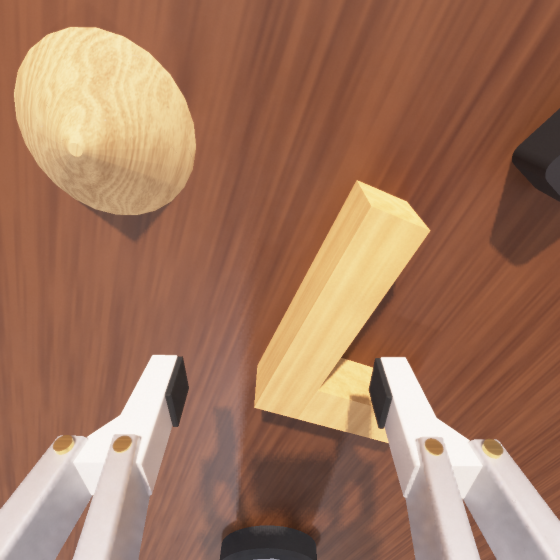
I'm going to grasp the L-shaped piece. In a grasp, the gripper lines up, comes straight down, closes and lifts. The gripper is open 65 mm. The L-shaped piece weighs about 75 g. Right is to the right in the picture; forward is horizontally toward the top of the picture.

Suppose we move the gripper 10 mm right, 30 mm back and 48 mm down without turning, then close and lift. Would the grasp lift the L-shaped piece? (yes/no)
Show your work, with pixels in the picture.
Open fingertips: (236, 341) and (363, 342)
Their height above the table: 9 mm
Way in: clear.
The fingers overlap it by 19 mm from their tips.
Width at the pads: 31 mm
Once gripped, the pads press on it about 5° from head-on.
Weight: about 75 g
Center of mass: (338, 348), 18 mm horizontally from the middle of where it's gripped
The pads can hold that.
Answer: yes

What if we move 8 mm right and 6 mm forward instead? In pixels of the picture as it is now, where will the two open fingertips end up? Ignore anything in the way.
(207, 359) and (397, 361)

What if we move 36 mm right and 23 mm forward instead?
(289, 321) and (495, 323)
